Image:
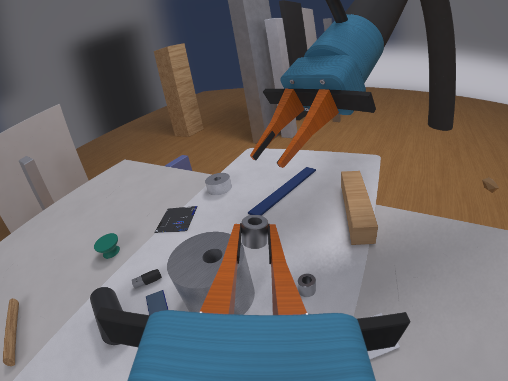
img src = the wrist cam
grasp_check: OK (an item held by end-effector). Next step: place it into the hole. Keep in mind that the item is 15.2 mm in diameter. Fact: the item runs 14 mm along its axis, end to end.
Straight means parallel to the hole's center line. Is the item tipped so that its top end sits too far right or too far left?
right

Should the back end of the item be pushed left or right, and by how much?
Left, 11°

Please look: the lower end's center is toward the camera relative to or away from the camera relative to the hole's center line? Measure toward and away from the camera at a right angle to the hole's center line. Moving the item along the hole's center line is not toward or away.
toward

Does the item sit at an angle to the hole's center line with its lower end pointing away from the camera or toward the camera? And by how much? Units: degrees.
toward, 2°
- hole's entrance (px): (212, 255)
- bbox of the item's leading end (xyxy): [241, 233, 267, 248]
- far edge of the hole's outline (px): (211, 249)
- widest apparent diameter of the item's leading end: 25 px
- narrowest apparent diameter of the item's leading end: 15 px
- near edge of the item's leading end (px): (257, 248)
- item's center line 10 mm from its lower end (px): (254, 227)
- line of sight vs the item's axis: 53°
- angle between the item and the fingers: 90°
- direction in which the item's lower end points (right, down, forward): [-0.01, 0.90, 0.44]
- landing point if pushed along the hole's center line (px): (262, 278)
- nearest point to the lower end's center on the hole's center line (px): (200, 220)
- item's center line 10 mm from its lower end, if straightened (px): (251, 228)
